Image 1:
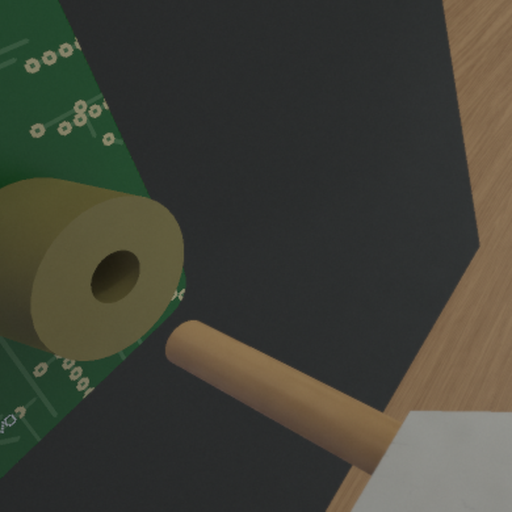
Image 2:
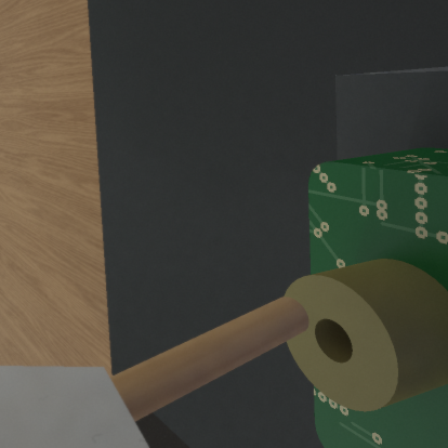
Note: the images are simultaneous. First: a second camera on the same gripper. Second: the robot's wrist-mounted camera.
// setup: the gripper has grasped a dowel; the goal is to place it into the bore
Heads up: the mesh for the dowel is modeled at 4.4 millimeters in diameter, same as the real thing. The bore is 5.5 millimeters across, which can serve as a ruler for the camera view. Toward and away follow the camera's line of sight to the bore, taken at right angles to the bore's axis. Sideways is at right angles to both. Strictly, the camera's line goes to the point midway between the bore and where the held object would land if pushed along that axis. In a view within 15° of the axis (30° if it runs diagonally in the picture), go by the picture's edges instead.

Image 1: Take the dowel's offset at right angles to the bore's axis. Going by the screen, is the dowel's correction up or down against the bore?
The correction is up on the screen.
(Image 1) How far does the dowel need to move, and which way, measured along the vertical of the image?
4.0 mm toward the top
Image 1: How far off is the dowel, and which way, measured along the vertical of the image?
4.0 mm toward the bottom
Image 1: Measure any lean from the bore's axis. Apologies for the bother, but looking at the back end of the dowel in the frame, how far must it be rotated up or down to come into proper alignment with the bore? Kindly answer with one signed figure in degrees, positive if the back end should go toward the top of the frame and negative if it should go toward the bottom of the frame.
+7°
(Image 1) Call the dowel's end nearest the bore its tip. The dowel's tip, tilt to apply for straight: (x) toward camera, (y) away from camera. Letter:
x
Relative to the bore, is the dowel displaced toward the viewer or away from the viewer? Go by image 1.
Away from the viewer
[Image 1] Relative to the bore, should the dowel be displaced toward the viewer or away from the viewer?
Toward the viewer
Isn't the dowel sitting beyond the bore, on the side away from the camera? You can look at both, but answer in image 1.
Yes
